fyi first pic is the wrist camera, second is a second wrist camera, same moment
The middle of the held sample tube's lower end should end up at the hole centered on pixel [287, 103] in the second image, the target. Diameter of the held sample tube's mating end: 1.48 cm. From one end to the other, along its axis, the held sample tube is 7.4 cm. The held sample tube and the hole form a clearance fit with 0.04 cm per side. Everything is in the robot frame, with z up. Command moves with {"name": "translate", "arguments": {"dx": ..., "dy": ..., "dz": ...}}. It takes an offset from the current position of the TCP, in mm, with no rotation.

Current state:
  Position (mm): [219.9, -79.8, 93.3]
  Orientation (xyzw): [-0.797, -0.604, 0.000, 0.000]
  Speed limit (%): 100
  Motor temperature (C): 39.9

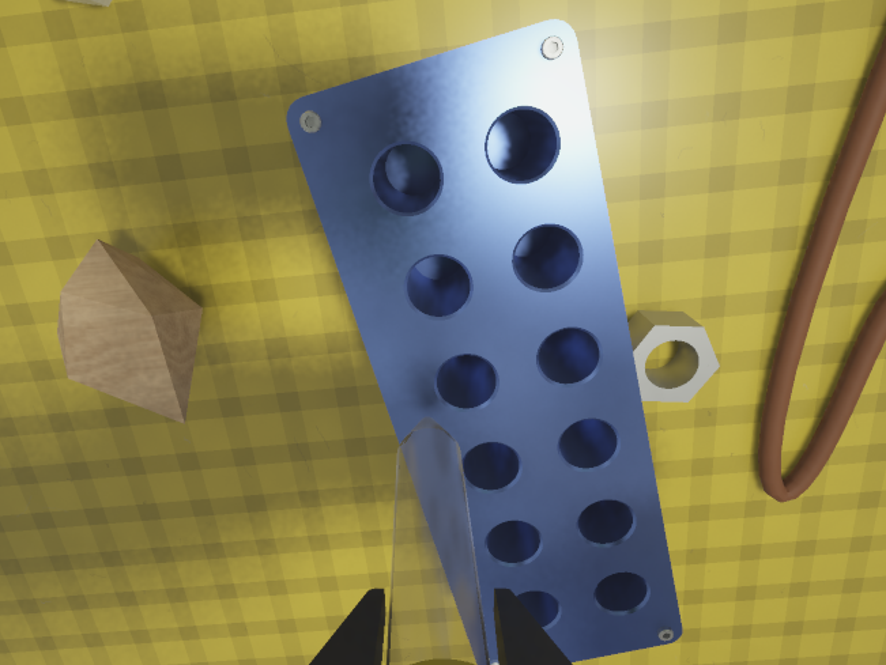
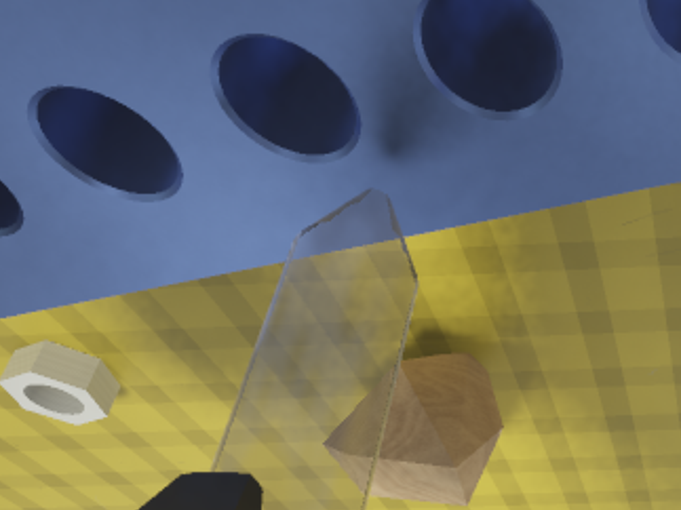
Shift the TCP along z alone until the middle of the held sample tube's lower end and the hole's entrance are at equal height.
{"name": "translate", "arguments": {"dx": 0.0, "dy": 0.0, "dz": -4.8}}
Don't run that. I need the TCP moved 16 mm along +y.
{"name": "translate", "arguments": {"dx": 0.0, "dy": 16.0, "dz": 0.0}}
